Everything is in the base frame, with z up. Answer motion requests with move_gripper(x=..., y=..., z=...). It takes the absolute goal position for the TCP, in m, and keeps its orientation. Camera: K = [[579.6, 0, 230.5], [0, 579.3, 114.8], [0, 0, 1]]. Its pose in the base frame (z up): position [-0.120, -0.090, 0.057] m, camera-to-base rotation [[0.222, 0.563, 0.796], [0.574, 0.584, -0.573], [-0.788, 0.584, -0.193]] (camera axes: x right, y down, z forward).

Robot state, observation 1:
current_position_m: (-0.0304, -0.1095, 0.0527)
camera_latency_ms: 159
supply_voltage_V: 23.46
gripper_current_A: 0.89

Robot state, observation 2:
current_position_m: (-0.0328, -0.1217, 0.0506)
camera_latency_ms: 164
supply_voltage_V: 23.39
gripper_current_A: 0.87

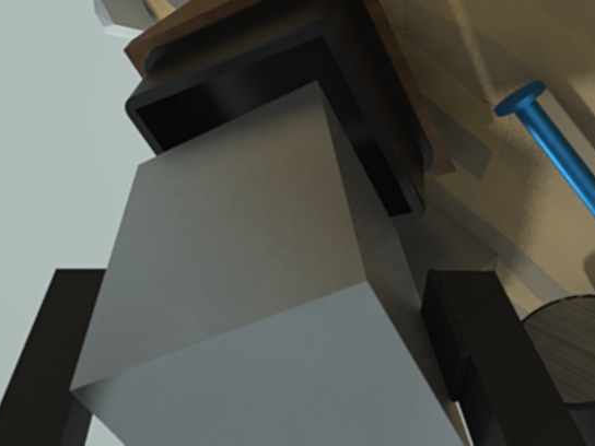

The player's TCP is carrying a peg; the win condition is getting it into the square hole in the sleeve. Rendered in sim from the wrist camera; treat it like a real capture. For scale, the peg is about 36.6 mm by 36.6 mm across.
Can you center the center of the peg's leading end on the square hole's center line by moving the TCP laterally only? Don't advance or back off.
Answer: move_gripper(x=-0.0359, y=-0.1231, z=0.0502)
